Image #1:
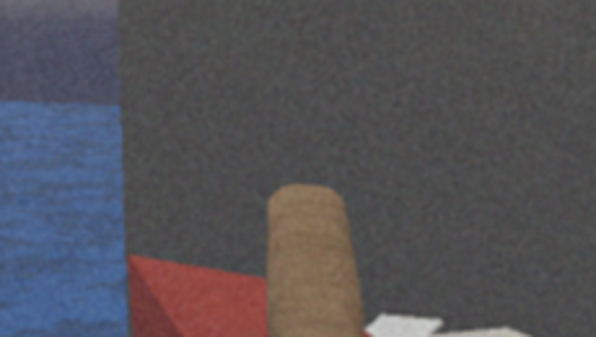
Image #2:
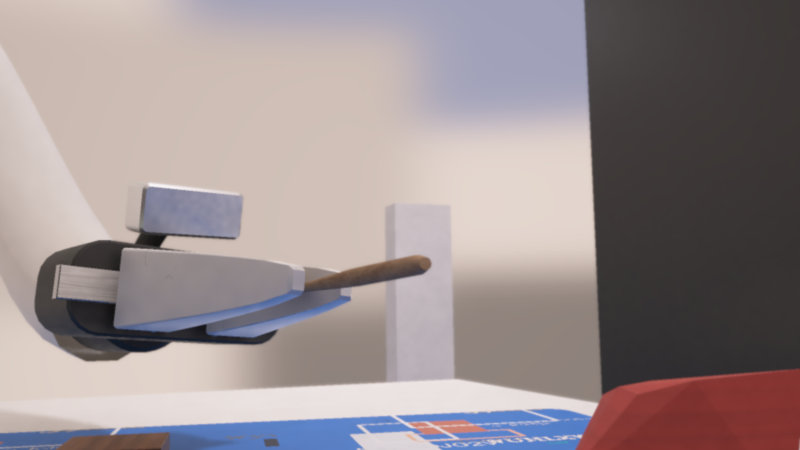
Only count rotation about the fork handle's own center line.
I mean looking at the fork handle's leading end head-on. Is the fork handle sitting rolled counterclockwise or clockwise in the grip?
Counterclockwise
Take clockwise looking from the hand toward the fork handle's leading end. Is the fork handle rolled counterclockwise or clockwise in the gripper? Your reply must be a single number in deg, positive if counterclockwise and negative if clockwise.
-11
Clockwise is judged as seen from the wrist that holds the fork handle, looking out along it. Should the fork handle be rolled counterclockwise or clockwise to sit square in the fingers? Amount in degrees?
Counterclockwise, 11°
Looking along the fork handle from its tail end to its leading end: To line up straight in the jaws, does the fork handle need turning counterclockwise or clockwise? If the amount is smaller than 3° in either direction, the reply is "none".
Counterclockwise
